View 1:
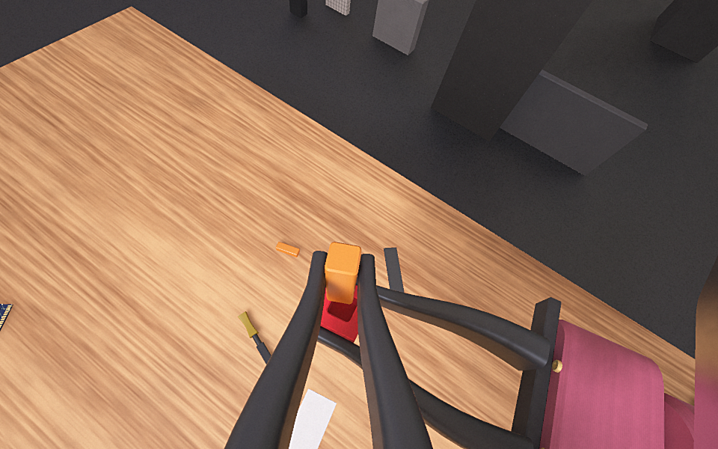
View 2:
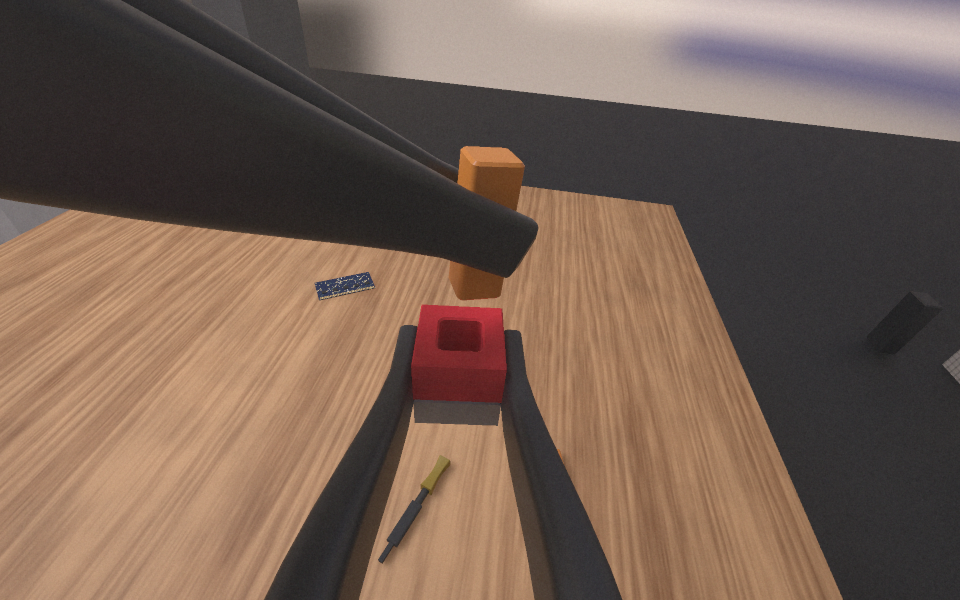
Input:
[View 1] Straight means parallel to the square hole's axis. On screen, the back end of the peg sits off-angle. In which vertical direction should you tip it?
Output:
Down
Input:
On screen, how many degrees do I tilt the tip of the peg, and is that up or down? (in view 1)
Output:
5°, up
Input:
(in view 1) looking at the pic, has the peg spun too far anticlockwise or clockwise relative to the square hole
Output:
anticlockwise
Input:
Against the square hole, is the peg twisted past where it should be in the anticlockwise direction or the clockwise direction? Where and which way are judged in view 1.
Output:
anticlockwise
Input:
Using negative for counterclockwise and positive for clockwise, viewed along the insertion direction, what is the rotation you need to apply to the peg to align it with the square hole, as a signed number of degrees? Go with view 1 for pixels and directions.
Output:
+16°
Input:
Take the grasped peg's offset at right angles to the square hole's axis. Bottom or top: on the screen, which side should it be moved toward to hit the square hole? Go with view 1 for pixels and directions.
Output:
bottom
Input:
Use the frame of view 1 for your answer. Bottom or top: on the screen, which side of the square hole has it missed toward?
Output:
top
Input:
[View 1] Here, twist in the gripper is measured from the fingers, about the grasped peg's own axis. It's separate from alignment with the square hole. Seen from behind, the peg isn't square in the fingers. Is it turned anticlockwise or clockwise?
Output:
clockwise
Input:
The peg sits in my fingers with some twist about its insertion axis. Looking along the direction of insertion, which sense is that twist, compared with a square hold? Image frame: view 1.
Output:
Clockwise
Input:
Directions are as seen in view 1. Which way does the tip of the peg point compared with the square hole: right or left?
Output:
Right
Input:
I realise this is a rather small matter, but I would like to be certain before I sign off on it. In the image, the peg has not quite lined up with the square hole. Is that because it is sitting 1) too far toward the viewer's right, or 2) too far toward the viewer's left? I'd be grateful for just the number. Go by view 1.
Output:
2
